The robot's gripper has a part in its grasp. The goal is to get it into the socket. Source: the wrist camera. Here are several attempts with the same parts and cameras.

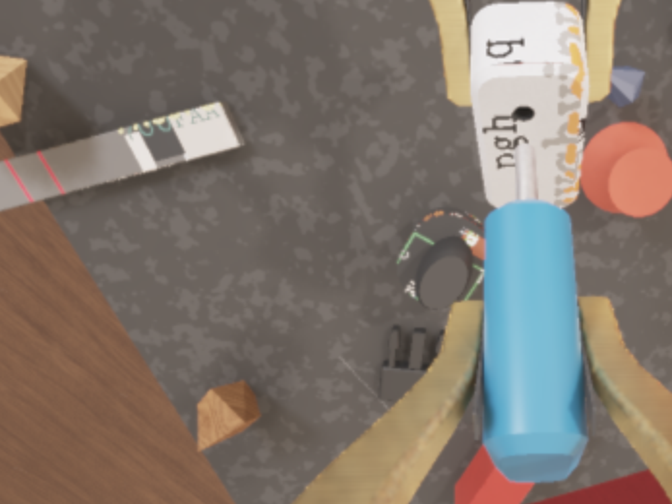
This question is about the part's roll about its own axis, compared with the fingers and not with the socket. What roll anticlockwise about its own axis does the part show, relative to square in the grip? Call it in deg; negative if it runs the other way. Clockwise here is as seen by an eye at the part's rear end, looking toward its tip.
0
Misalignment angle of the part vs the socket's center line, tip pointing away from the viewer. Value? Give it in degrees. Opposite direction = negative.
0
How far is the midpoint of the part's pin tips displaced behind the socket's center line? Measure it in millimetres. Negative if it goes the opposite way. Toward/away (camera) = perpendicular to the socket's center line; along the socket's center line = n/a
0.0
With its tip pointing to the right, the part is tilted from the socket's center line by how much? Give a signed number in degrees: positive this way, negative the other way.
0
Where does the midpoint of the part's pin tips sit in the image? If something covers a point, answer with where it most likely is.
(526, 177)
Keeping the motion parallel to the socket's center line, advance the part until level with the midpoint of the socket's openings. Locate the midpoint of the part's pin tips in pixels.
(524, 143)
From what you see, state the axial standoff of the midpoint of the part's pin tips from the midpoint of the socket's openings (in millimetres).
9.6 mm

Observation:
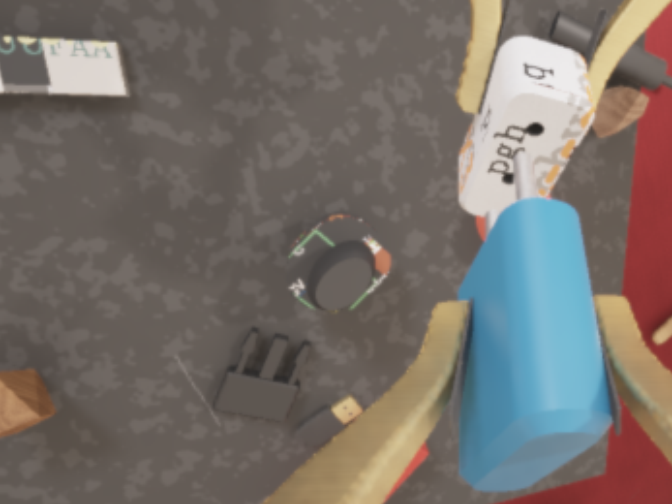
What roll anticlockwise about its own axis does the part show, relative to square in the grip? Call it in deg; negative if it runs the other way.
-23
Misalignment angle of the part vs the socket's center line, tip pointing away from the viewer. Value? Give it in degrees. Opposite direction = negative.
1
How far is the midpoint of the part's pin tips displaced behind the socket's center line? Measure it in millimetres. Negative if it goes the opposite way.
-12.2
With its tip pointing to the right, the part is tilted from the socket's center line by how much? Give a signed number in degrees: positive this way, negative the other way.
-1
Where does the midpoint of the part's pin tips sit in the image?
(507, 187)
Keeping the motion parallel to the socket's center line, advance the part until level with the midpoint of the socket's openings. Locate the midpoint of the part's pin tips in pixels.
(503, 121)
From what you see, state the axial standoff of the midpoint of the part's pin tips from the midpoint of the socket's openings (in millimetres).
21.7 mm

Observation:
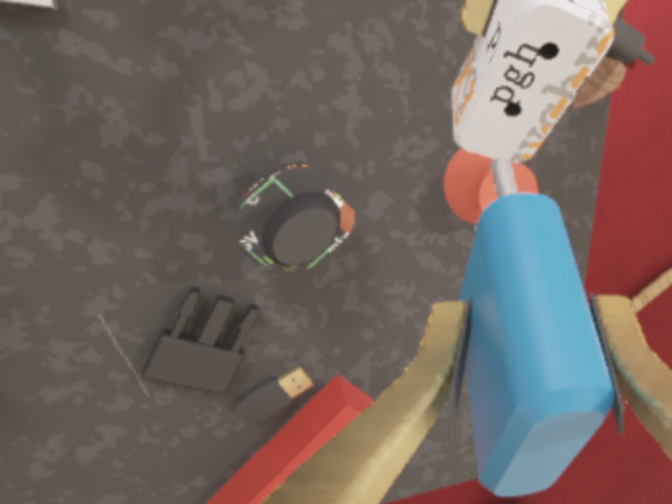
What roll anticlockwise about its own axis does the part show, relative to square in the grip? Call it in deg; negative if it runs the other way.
-16
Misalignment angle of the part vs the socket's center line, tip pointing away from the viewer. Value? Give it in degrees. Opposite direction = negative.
5
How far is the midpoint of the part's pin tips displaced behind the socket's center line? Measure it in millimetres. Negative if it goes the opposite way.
6.6
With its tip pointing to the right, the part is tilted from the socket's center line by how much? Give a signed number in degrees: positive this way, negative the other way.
-5
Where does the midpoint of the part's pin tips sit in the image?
(491, 195)
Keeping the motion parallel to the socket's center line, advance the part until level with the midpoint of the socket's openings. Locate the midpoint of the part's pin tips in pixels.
(484, 108)
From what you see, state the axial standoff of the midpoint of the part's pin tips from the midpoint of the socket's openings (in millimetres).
29.0 mm

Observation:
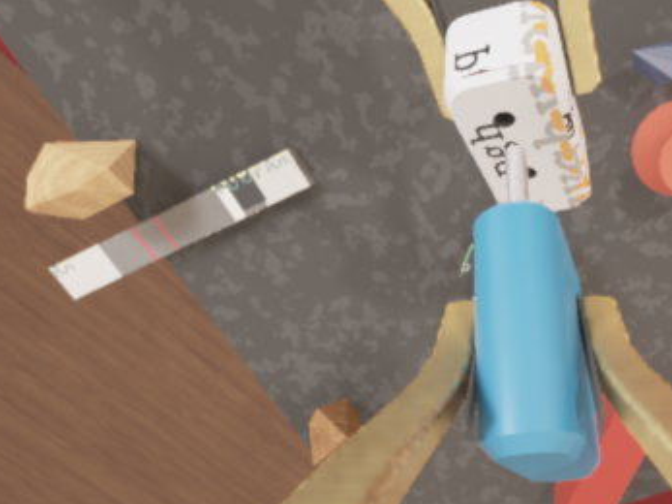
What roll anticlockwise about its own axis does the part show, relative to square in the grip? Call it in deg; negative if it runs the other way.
12
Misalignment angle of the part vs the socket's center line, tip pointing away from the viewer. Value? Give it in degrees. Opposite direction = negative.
0
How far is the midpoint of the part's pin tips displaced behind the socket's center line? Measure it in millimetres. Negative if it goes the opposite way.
0.8
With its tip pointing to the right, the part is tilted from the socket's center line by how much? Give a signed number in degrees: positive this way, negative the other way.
-1
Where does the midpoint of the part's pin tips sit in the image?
(525, 178)
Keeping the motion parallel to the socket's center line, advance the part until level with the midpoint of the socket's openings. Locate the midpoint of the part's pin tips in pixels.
(524, 150)
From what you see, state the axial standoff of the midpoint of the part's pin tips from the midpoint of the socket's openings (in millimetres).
7.9 mm

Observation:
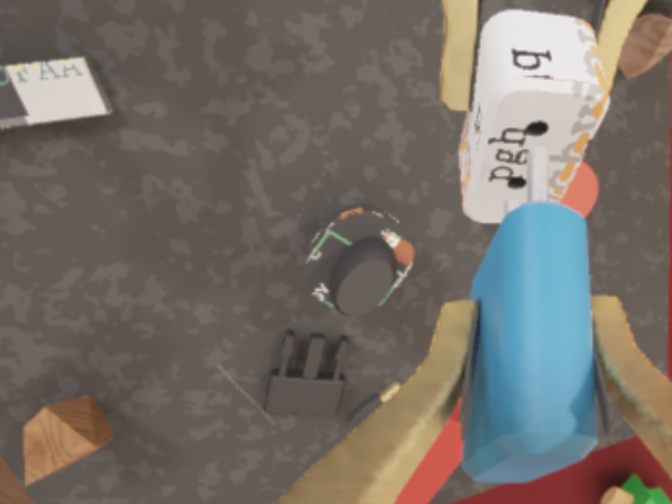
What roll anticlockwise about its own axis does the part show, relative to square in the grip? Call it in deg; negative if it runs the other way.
-18
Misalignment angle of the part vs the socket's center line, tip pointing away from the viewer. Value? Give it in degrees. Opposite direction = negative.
3
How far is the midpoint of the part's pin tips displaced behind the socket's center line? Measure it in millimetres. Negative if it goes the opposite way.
2.5
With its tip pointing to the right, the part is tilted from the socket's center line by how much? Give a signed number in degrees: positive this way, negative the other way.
7
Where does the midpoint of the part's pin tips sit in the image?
(524, 178)
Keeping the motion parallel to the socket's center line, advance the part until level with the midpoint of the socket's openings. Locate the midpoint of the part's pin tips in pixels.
(522, 165)
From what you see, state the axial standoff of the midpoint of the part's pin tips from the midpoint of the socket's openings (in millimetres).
3.5 mm

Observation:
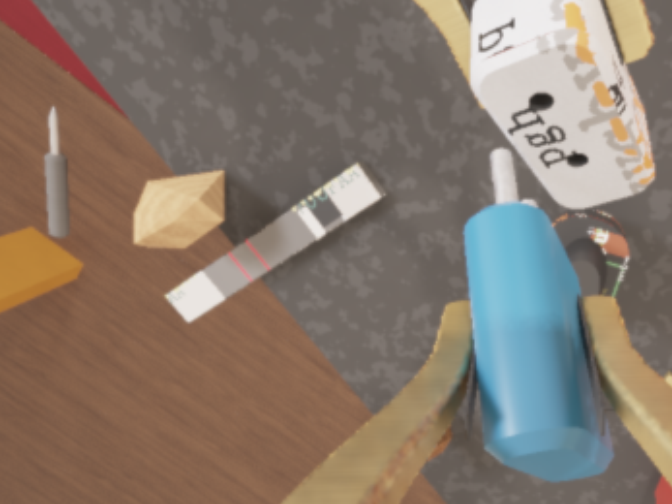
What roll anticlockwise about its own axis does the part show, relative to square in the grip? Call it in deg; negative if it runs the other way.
16
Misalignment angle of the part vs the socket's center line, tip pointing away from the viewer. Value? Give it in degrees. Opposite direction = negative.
1
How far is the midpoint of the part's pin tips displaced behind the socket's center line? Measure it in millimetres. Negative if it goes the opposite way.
13.6
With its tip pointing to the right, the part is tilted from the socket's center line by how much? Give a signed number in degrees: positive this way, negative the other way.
-6
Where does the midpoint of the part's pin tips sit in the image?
(514, 180)
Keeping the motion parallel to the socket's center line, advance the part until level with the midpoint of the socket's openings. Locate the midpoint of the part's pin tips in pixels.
(514, 177)
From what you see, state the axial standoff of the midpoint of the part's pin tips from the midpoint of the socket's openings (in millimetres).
0.8 mm

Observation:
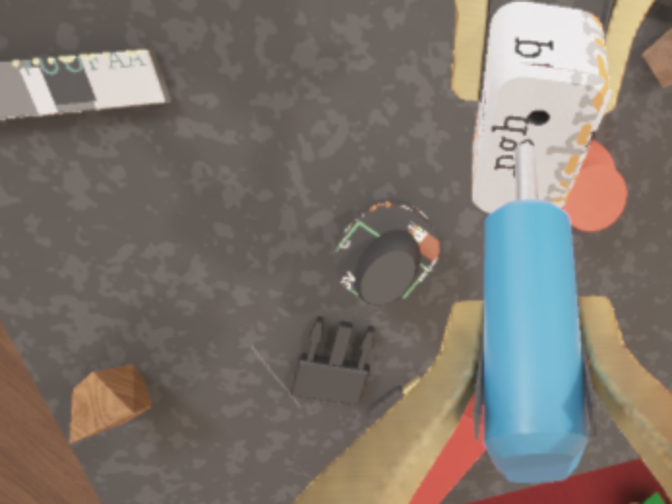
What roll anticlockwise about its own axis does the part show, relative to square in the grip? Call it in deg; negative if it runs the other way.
0
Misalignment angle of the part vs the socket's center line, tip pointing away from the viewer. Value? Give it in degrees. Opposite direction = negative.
0
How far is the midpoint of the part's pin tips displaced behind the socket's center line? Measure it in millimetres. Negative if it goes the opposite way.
1.8
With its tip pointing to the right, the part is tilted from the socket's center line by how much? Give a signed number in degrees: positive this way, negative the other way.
0
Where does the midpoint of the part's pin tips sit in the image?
(526, 177)
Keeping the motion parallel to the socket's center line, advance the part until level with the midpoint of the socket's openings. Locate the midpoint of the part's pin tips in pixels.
(525, 153)
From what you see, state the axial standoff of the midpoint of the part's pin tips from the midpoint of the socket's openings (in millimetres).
6.8 mm

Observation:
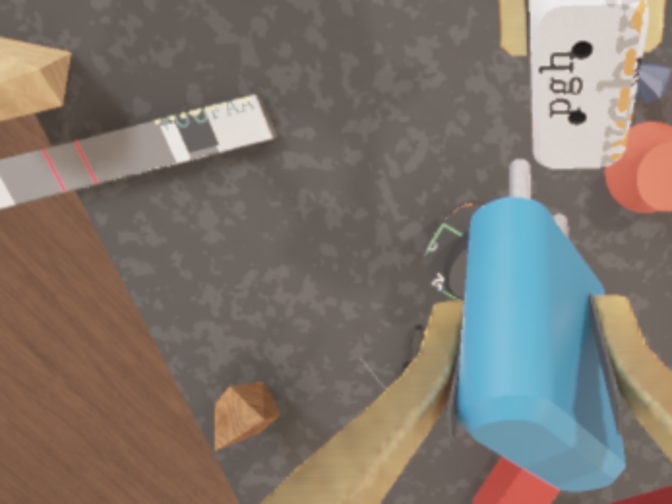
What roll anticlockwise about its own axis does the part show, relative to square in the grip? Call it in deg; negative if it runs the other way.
27
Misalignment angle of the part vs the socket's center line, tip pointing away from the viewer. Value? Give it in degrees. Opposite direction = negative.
6
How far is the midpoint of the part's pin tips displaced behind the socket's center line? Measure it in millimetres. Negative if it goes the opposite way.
11.7
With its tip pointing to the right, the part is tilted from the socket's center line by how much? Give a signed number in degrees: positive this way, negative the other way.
0
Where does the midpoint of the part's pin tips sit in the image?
(539, 193)
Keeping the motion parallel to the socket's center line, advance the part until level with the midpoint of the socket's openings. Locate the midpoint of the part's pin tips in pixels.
(537, 128)
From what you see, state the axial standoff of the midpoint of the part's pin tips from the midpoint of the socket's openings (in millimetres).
20.9 mm
